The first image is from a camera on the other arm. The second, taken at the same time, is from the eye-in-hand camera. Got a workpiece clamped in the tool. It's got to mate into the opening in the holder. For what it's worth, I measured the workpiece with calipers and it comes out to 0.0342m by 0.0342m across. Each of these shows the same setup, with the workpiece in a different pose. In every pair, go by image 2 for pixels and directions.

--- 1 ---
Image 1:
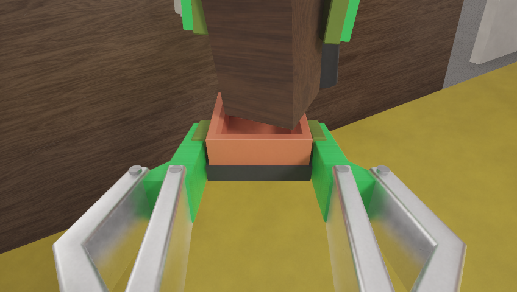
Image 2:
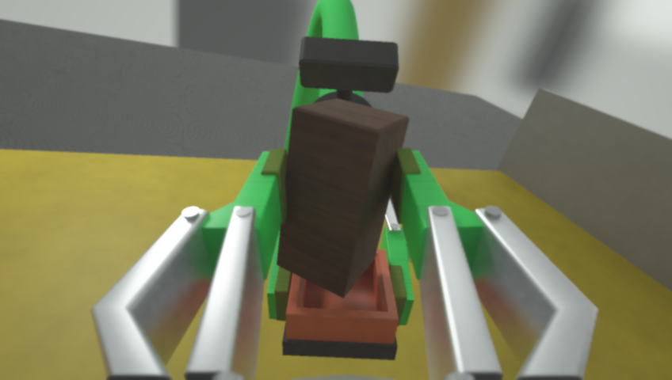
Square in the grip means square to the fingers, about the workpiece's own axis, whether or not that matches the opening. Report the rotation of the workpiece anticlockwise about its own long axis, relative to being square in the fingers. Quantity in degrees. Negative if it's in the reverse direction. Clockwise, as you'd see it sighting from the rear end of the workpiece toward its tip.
-28
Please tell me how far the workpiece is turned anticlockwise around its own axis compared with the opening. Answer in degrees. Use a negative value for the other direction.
-28
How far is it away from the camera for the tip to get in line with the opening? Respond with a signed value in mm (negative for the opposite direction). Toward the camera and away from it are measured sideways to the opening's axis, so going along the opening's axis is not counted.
-2.1
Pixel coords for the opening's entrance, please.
[342, 277]
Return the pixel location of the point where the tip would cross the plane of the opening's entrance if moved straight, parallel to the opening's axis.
[327, 273]

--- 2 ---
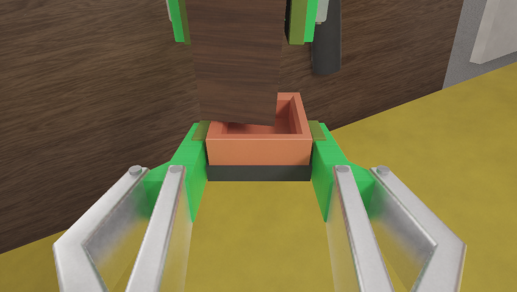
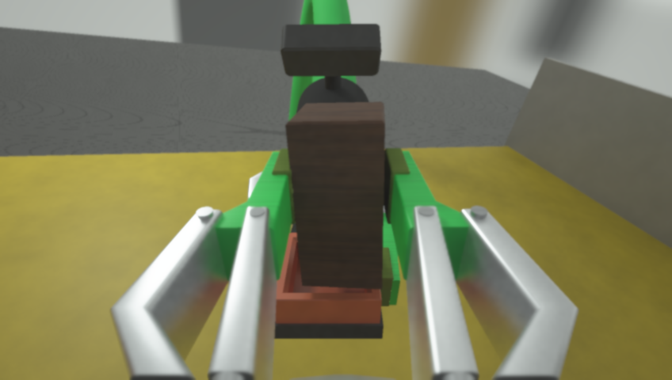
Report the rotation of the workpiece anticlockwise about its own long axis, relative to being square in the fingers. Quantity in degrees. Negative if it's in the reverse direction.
-6
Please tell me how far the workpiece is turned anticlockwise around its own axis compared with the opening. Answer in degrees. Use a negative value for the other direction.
-6
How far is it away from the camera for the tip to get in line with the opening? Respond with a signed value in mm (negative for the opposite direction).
4.5
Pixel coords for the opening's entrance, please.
[328, 262]
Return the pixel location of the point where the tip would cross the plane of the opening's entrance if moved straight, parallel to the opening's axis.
[345, 268]

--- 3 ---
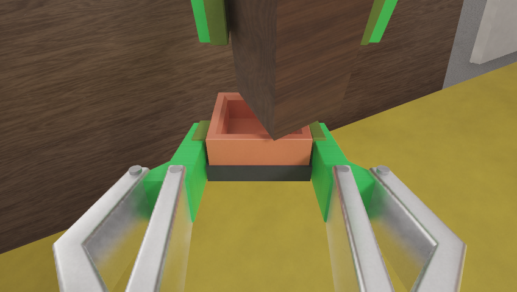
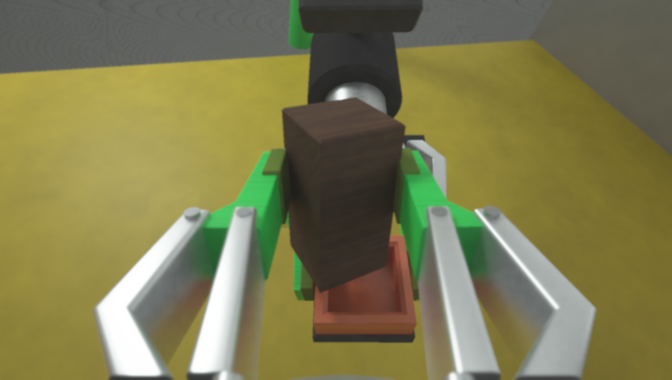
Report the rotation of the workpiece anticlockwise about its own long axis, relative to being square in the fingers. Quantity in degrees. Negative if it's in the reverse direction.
29
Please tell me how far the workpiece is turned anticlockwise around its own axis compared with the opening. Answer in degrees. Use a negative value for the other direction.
28
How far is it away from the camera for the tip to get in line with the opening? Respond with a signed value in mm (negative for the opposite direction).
-4.9
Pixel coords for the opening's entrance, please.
[362, 275]
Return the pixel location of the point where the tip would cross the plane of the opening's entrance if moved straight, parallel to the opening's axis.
[336, 265]

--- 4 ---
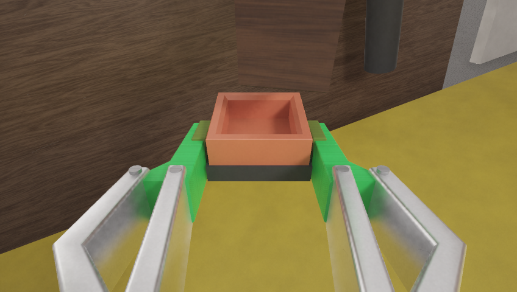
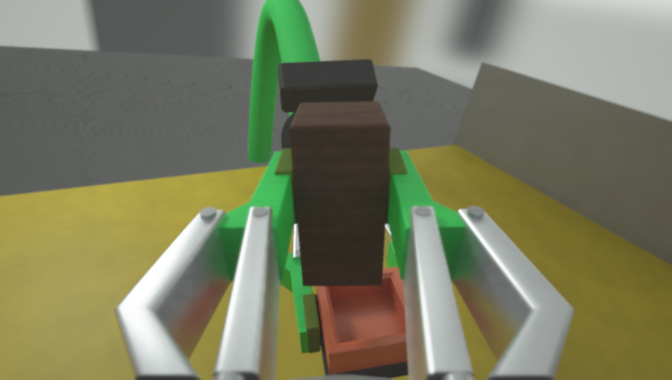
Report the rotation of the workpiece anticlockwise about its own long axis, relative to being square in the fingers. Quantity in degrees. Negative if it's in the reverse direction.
0
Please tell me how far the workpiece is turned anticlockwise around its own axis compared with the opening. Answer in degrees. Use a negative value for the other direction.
-10
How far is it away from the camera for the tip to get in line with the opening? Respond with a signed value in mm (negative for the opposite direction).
-3.9
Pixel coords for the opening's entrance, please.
[368, 304]
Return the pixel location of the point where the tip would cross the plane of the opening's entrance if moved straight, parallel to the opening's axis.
[342, 297]

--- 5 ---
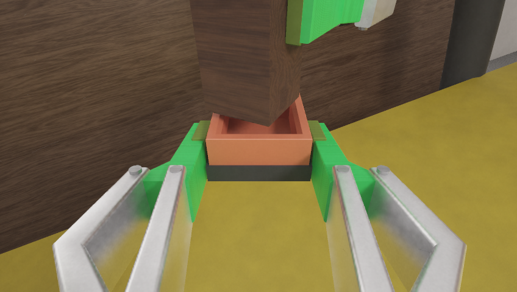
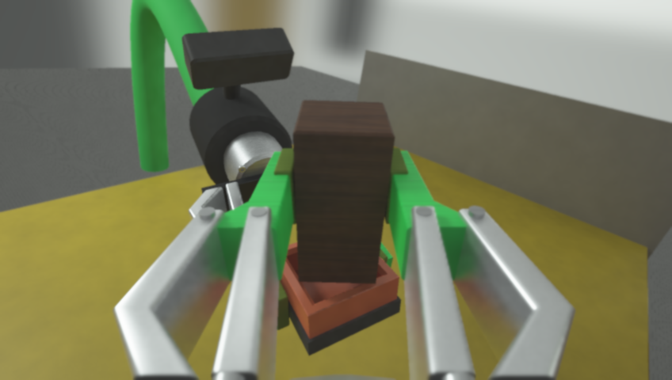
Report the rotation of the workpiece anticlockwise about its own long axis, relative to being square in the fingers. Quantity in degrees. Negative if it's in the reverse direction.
0
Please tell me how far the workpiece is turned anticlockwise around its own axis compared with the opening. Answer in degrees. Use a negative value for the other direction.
-29
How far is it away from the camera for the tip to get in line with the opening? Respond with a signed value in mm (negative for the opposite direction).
0.2
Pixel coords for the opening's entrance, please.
[331, 262]
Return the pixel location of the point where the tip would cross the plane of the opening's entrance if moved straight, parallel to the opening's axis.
[337, 262]
